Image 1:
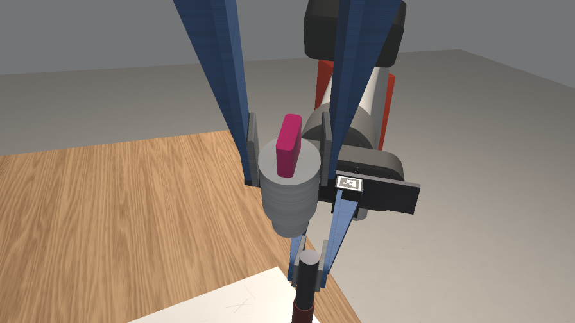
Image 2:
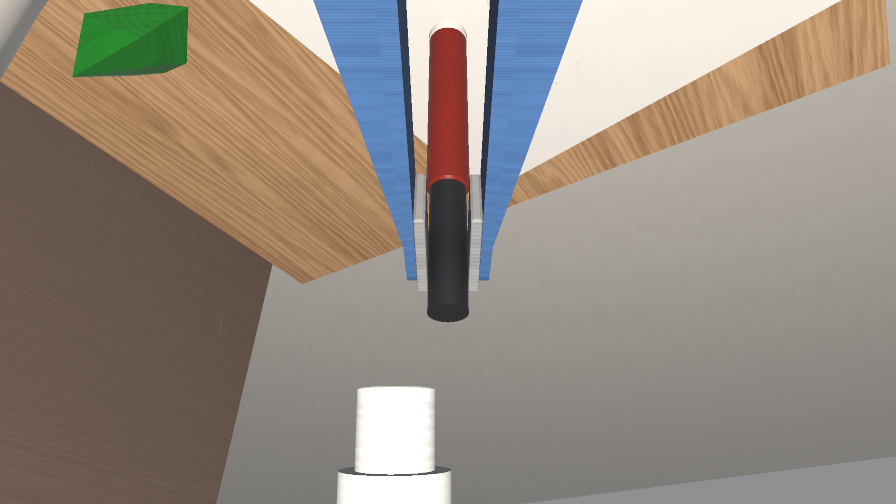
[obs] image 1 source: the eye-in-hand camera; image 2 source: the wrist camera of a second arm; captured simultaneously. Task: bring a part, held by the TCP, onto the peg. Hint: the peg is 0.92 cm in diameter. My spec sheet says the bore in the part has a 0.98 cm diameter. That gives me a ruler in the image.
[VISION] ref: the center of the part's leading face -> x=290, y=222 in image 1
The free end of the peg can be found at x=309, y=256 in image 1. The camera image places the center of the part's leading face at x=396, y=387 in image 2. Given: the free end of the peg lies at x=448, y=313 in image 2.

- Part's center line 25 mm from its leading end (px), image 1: x=289, y=190
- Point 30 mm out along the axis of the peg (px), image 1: x=315, y=207
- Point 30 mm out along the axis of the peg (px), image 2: x=448, y=452
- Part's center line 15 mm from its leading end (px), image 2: x=395, y=464
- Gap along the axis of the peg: 17.4 mm
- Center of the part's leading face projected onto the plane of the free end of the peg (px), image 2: x=399, y=310
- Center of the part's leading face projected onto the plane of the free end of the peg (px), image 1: x=287, y=249
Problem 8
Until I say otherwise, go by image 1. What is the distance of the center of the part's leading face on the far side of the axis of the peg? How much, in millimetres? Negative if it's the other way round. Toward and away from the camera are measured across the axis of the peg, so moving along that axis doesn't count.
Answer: 2.8
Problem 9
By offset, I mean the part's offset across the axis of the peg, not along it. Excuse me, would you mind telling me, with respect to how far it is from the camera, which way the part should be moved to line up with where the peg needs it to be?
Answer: Nearer the camera
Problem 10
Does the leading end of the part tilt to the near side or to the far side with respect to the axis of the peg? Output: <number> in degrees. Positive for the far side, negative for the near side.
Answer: 17
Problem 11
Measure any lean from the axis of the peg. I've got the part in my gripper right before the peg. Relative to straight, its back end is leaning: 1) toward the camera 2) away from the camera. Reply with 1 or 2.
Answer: 1
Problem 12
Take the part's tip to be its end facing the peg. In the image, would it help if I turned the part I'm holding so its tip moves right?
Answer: No
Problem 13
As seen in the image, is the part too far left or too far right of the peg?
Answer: Too far left
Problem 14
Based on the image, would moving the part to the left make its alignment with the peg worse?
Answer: Yes
